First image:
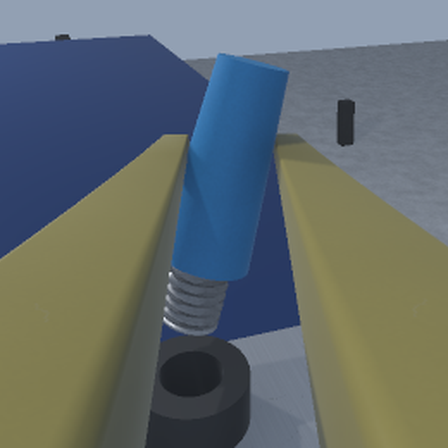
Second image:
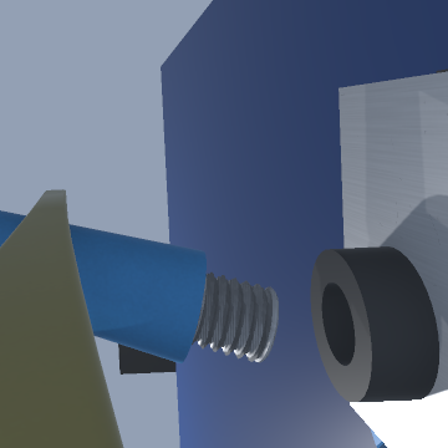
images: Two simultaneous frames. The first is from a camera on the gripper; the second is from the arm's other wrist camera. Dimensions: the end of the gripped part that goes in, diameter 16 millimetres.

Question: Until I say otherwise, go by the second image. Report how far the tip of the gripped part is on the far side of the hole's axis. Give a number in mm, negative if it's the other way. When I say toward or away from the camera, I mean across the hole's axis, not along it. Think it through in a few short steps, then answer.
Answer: The second image: tip at (266,325), hole at (337,323)
The first image: tip at (187,319), hole at (191,372)
Let g be the gap along the axis, d the offset away from the second image's camera, and s the offset downward in the second image
s ≈ -0.2 mm
In the second image it looks 13.7 mm out along the axis: 0.94 g + 0.35 d = 13.7
In the first image it looks -0.7 mm across the axis (right is positive): -0.55 d - 0.84 s = -0.7
Solving: g = 14.0 mm, d = 1.6 mm
So: +1.6
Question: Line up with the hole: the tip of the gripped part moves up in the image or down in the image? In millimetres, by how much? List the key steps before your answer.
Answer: Tip at (266,325), hole at (337,323)
Gap along the axis ≈ 14.0 mm
Pushed straight in, it lands at (334,322)
Its miss has a component of 1.2 px up in the image
Scale that way ≈ 5.1 px/mm
Offset = 1.2 / 5.1 = 0.2 mm
So: down, 0.2 mm
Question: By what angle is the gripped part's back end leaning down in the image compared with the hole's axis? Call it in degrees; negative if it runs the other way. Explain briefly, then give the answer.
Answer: Tip at (266,325)
30 mm back along its center line: (127,289)
If it were straight, that would be at (123,331)
The difference has a component of 42.2 px up in the image
At about 4.9 px/mm, that's 42.2 / 4.9 = 8.6 mm
Its back end leans asin(8.6 / 30) = 17° that way, so its tip points down in the image
So: -17
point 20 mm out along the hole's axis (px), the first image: (190,301)
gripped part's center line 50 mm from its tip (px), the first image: (236,128)
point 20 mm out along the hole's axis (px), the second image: (240,327)
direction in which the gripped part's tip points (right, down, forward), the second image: [0.97, 0.24, -0.07]
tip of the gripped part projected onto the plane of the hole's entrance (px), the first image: (188,368)
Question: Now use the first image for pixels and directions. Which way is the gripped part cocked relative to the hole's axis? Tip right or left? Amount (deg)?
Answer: left, 15 degrees
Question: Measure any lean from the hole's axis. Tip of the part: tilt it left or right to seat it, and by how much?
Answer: Right by 15°
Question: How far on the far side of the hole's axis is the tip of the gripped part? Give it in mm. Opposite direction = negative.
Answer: +1.5
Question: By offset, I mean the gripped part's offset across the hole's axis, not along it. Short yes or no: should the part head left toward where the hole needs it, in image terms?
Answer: No
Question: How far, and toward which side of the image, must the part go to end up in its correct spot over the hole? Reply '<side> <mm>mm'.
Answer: right 0.7mm
